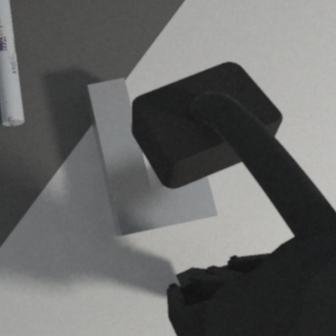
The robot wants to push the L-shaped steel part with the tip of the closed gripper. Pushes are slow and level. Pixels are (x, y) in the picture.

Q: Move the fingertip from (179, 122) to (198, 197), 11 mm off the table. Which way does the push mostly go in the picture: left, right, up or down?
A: down

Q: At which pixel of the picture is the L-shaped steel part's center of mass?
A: (136, 170)

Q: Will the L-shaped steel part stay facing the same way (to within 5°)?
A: No
